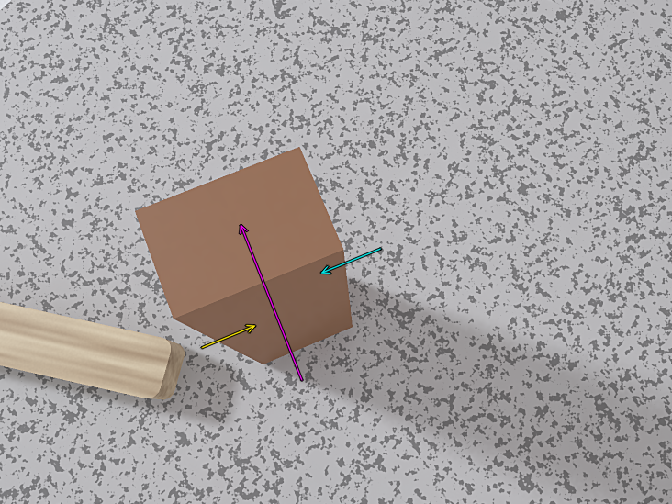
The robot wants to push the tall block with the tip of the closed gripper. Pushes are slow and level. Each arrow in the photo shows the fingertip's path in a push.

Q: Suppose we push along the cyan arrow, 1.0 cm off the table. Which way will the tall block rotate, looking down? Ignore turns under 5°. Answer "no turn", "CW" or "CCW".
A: CCW
